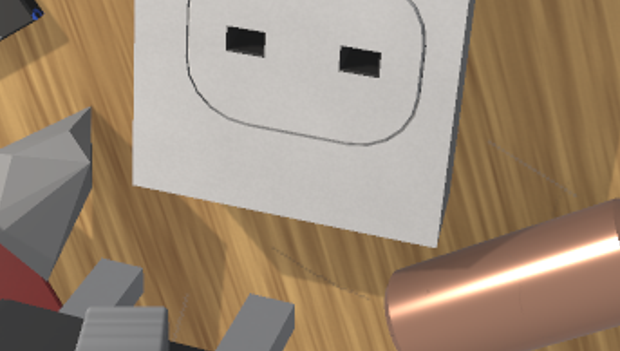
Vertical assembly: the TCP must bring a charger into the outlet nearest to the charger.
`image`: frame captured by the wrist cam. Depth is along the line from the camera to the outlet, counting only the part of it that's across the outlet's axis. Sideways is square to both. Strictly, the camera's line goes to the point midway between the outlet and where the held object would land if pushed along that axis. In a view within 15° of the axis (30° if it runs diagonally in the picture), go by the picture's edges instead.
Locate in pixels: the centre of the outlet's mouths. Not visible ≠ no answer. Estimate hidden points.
(302, 51)
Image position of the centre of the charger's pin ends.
(197, 290)
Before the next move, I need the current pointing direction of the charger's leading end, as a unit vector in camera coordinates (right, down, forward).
[0.35, -0.35, 0.87]
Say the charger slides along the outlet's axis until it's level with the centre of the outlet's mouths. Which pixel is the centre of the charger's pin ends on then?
(315, 58)
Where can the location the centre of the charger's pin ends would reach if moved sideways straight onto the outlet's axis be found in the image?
(179, 281)
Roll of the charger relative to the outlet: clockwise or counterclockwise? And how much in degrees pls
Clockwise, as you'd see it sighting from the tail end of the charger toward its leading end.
counterclockwise, 3°
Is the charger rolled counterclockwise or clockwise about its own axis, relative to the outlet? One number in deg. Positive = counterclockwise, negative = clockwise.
3
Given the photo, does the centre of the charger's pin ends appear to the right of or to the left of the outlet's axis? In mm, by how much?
right, 2.8 mm
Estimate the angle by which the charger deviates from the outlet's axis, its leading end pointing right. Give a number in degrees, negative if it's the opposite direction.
5
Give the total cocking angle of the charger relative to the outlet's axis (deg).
5°
